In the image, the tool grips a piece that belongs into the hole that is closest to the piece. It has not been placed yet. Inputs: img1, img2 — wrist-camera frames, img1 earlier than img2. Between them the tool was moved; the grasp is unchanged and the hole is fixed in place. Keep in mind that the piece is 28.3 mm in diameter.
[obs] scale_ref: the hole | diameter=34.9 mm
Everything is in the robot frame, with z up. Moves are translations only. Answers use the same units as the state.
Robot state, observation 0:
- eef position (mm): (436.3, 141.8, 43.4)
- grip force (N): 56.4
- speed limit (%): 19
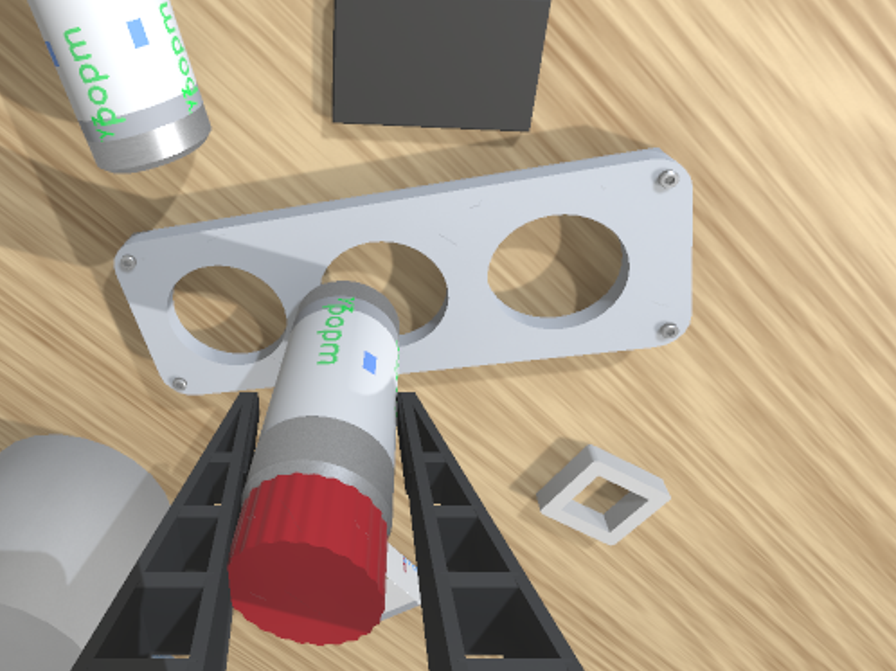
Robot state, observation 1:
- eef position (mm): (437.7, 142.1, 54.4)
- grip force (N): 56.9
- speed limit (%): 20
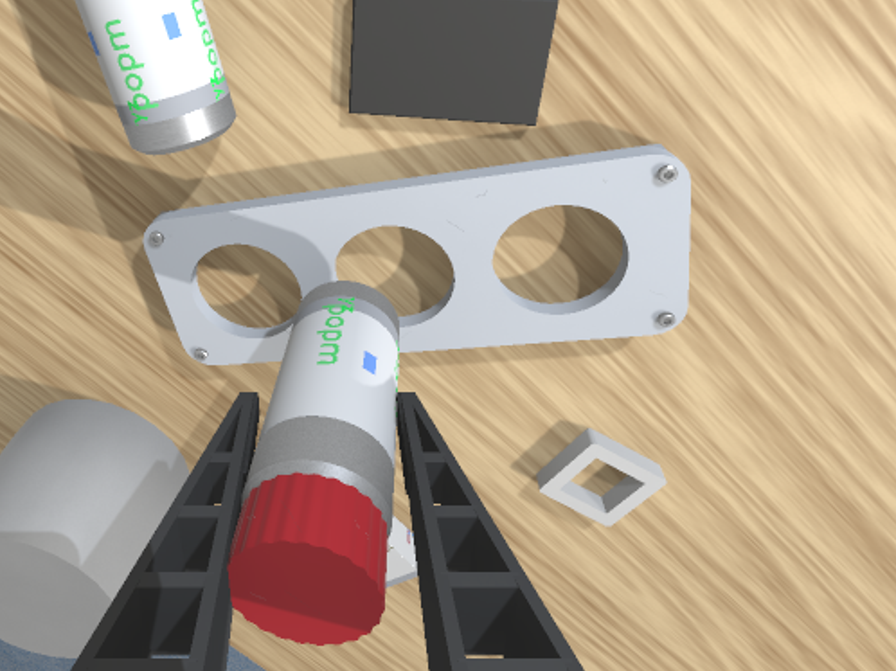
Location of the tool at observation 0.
(436.3, 141.8, 43.4)
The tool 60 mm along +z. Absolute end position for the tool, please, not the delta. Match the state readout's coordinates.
(437.7, 142.1, 114.4)
